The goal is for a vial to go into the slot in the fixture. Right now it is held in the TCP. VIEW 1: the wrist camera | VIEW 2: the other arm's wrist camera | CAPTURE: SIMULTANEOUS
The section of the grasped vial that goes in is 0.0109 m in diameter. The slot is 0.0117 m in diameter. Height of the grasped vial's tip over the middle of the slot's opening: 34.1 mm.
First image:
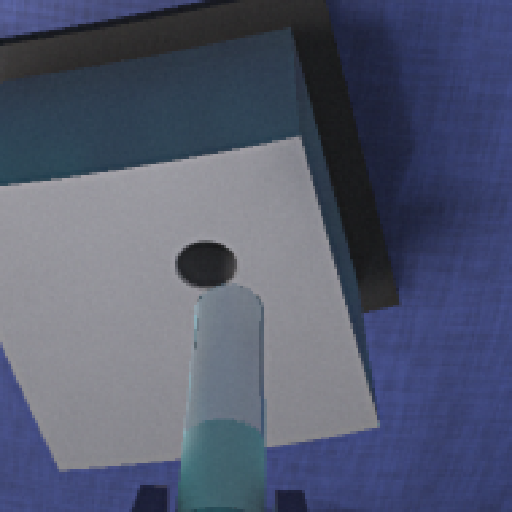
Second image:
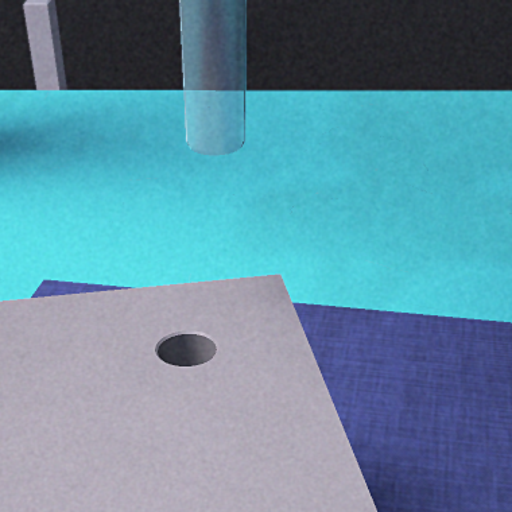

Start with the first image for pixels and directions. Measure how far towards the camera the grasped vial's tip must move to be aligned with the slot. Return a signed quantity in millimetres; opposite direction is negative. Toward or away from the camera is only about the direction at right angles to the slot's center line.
-15.4

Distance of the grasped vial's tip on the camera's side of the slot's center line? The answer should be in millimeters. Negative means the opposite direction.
15.4
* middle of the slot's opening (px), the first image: (207, 265)
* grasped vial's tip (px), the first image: (229, 307)
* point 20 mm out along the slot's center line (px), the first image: (202, 325)
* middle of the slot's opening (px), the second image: (187, 348)
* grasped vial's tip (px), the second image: (216, 144)
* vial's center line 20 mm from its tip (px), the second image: (213, 24)
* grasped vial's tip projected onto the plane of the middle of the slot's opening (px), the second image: (220, 308)
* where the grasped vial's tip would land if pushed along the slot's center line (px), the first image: (234, 203)
